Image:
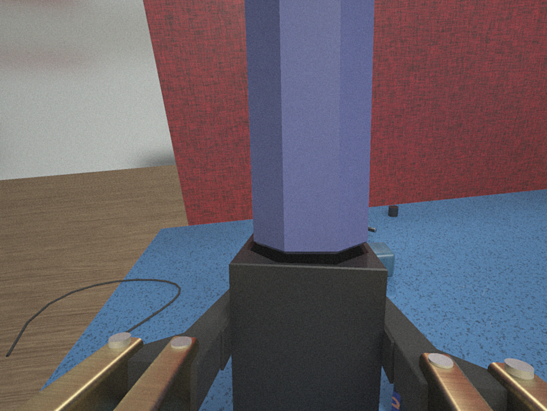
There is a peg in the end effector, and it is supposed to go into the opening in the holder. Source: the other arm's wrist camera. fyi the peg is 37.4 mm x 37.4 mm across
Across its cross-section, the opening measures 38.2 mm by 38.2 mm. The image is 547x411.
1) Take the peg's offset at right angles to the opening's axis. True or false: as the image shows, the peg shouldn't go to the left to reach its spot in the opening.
False
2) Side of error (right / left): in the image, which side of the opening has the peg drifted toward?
Right
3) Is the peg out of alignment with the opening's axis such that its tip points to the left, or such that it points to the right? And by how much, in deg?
Right, 1°
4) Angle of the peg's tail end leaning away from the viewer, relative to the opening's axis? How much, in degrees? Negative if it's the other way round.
0
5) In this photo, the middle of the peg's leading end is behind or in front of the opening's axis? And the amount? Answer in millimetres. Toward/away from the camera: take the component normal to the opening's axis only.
Behind, 0.4 mm
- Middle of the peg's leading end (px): x=309, y=237
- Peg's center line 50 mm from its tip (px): x=308, y=90
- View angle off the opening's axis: 73°
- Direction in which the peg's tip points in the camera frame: [0.02, 0.99, 0.15]
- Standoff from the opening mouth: 1.9 mm
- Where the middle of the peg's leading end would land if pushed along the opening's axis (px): x=308, y=243
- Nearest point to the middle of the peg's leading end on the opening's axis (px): x=306, y=238
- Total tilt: 1°
